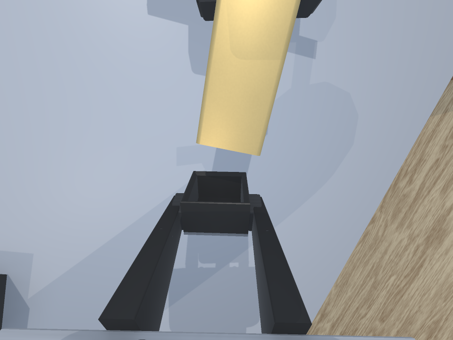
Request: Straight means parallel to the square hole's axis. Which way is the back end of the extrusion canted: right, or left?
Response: It's canted right.

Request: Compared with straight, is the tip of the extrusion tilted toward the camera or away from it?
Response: The tip is tilted 7° toward the camera.

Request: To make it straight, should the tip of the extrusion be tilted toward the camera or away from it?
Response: The tip should be tilted 7° away from the camera.

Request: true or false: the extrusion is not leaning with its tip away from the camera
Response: true

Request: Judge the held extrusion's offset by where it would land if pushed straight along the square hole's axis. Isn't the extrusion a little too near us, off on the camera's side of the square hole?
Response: Yes

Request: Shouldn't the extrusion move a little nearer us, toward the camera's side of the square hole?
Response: No

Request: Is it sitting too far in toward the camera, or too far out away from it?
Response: Too far in toward the camera

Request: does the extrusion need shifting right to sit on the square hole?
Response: no

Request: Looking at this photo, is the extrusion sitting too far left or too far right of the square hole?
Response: It's sitting too far right.
